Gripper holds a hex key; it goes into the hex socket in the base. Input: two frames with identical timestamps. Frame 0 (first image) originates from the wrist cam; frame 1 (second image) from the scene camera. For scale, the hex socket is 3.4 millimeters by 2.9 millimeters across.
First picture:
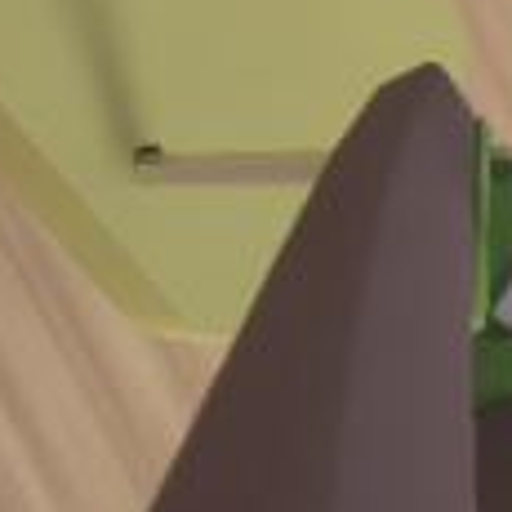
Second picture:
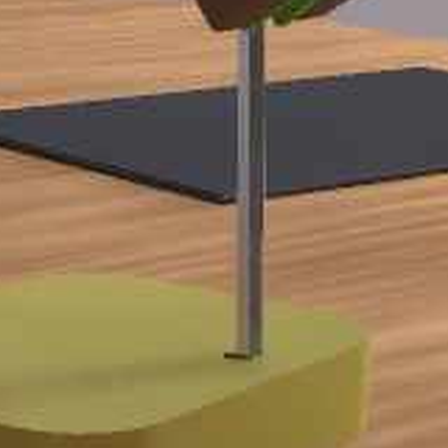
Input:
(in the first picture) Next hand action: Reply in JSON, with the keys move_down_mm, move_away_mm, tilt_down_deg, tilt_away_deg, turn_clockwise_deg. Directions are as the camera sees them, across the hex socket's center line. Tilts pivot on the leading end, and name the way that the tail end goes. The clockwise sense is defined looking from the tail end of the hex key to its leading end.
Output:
{"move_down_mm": -1.1, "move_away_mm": 1.2, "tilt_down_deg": -1, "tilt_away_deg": -10, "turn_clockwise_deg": -3}
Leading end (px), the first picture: [141, 171]
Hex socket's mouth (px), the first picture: [149, 159]
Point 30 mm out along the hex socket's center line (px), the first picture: [364, 150]
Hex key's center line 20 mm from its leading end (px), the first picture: [308, 168]
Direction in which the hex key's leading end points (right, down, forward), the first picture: [-0.73, 0.04, 0.68]
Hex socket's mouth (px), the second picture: [237, 356]
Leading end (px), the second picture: [250, 355]
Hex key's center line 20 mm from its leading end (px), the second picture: [250, 162]
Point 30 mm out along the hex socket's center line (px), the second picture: [247, 70]
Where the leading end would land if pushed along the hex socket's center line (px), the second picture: [250, 358]
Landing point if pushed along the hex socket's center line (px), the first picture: [139, 171]
